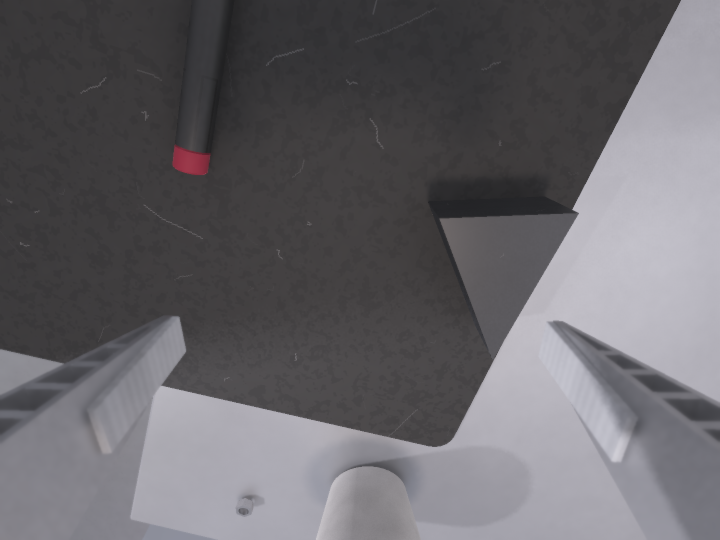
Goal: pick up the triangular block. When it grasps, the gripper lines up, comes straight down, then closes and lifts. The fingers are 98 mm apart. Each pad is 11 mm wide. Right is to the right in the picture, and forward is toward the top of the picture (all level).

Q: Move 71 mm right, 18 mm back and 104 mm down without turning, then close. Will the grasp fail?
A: No
